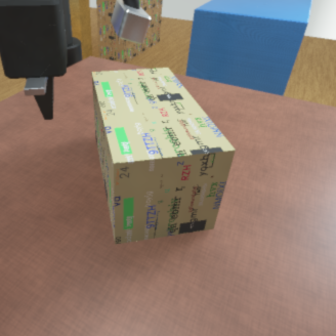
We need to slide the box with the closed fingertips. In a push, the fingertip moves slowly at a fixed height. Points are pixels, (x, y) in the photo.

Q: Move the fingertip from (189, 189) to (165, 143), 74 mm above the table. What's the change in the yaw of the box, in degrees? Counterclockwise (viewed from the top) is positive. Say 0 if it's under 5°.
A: 0
